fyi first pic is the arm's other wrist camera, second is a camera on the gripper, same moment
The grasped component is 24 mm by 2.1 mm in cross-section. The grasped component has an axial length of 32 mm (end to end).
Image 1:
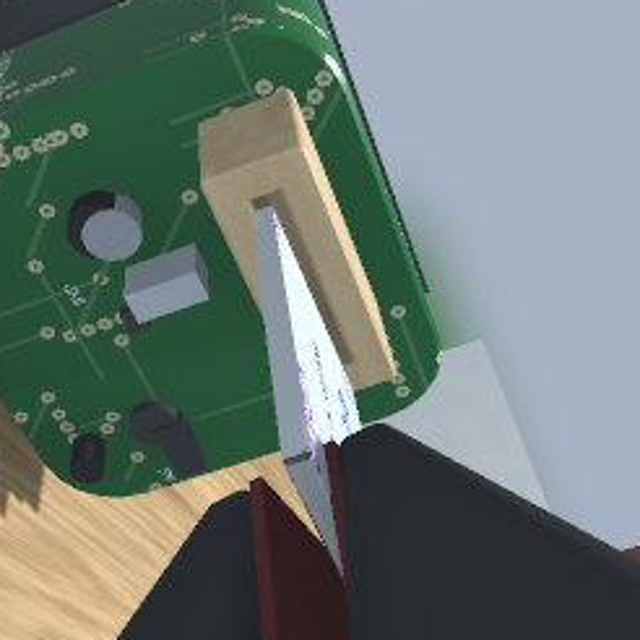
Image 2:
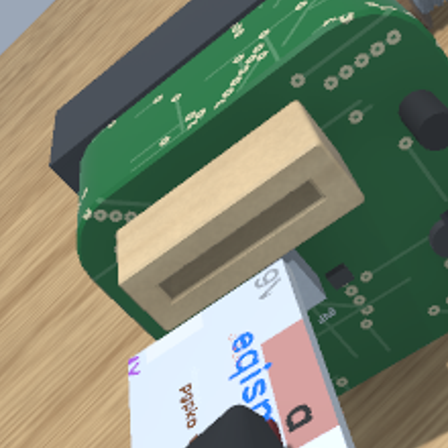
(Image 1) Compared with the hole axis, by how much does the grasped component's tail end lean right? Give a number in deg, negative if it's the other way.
0.0
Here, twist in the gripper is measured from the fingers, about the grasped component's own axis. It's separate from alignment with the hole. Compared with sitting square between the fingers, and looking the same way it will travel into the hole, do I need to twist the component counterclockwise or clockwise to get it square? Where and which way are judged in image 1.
counterclockwise
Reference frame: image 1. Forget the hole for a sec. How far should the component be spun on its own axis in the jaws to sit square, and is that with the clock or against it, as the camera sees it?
11.8 degrees against the clock
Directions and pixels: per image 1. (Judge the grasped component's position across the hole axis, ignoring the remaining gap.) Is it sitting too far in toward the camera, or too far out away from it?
Too far in toward the camera
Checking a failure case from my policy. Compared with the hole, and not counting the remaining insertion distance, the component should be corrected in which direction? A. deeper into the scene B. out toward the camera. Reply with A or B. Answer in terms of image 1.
A
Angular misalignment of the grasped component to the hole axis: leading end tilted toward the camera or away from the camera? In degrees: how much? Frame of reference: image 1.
away, 0.1°
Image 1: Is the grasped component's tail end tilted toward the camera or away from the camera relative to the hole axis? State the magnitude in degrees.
toward, 0.1°
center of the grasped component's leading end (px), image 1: x=304, y=304
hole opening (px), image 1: x=305, y=287
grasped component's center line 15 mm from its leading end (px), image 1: x=323, y=409
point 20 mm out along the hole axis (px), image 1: x=328, y=412
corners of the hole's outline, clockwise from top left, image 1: x=251, y=202, x=279, y=192, x=353, y=364, x=327, y=373
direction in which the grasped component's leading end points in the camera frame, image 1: [-0.02, -0.52, 0.85]
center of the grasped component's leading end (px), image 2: x=206, y=315
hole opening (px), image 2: x=238, y=244
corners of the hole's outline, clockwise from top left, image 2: x=158, y=286, x=309, y=182, x=323, y=198, x=172, y=300
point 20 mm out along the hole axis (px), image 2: x=263, y=336
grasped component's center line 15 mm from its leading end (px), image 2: x=221, y=397
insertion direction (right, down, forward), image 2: [-0.02, -0.53, 0.85]
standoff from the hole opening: 11.3 mm
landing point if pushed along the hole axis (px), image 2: x=197, y=266
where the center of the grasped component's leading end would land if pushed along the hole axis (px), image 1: x=292, y=241
